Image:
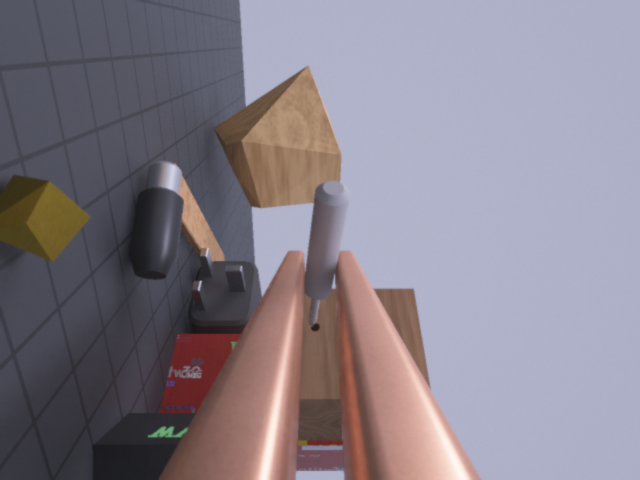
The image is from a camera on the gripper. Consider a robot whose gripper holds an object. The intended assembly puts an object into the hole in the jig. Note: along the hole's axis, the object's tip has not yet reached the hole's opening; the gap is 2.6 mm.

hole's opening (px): (314, 327)
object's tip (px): (311, 326)
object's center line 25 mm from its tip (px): (317, 289)
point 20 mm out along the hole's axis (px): (314, 296)
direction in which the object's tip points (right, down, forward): [-0.10, 0.65, 0.75]
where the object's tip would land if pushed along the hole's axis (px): (311, 330)
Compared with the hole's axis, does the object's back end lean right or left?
right
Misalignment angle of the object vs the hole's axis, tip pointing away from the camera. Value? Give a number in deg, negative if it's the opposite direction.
+2
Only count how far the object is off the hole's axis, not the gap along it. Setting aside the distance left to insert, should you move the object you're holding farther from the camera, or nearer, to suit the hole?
Farther
